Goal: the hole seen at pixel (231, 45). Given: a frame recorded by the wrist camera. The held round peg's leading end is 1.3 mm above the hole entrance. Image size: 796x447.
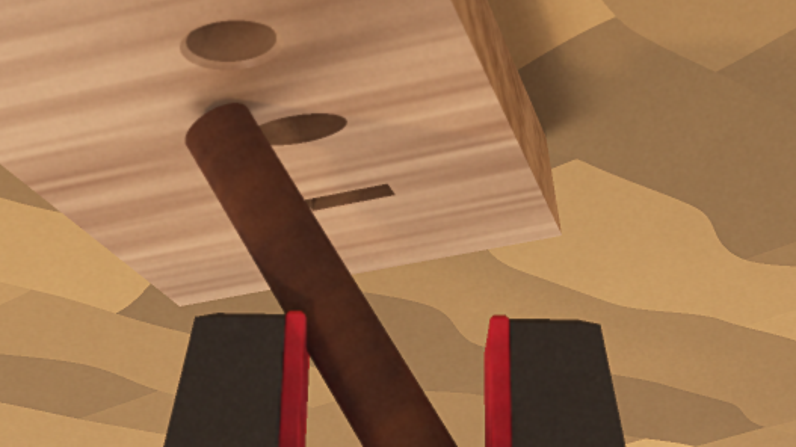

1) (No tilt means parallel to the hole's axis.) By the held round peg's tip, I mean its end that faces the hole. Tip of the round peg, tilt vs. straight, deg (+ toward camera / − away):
-6°
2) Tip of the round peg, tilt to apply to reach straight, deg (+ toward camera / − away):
6°
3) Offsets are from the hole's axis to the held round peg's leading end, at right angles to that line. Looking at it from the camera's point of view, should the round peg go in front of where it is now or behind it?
front
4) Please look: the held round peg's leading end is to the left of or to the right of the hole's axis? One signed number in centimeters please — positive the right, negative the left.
-0.1
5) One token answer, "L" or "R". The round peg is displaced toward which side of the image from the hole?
L
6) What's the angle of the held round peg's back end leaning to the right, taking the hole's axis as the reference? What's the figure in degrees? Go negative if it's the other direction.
24
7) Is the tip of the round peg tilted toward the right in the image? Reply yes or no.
no
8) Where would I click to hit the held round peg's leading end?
(217, 126)
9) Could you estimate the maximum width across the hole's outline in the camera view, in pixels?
91 px
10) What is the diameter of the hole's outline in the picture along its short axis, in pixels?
43 px
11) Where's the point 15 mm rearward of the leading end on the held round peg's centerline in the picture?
(313, 286)
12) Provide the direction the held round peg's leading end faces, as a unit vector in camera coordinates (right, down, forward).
[-0.50, -0.72, 0.47]
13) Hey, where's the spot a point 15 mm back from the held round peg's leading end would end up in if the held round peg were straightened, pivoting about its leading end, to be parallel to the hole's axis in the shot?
(226, 318)
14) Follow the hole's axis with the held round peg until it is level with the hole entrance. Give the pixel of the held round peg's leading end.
(216, 111)
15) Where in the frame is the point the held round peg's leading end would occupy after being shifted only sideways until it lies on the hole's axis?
(232, 62)
